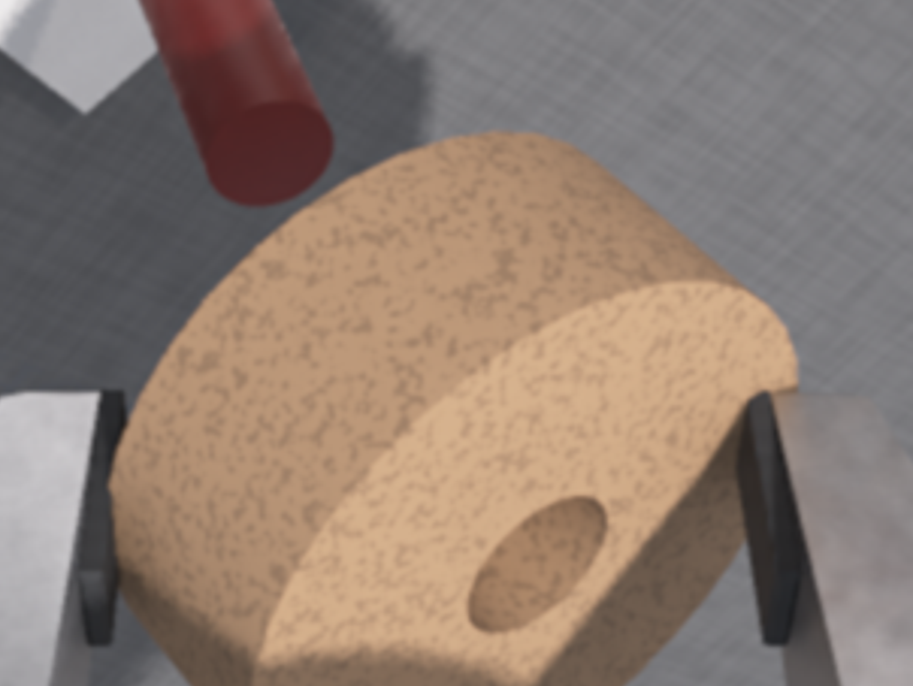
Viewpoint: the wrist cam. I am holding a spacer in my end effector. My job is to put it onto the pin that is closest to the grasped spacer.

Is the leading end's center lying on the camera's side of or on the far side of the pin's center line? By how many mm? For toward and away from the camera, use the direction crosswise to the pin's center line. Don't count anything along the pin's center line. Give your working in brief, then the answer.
Leading end at (382, 404), pin at (270, 154)
Gap along the axis ≈ 30.2 mm
Pushed straight on, it lands at (269, 143)
Its miss has a component of 10.8 px towards the camera
Scale that way ≈ 9.63 px/mm
Offset = 10.8 / 9.63 = 1.1 mm
=> Camera's side, 1.1 mm
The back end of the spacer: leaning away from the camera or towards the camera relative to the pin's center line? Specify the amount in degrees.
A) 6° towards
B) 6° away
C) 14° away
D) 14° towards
B
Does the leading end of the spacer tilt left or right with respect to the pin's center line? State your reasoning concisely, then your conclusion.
Leading end at (382, 404)
10 mm back along its center line: (468, 493)
If it were straight, that would be at (426, 507)
The difference has a component of 43.7 px right
At about 14.95 px/mm, that's 43.7 / 14.95 = 2.9 mm
Its back end leans asin(2.9 / 10) = 17° that way, so its leading end points left
=> Left
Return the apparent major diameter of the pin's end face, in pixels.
133 px
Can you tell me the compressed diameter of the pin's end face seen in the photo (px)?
100 px
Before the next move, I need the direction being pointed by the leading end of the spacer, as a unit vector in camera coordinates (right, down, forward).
[-0.57, -0.59, 0.57]
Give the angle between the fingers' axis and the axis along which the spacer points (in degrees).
35°
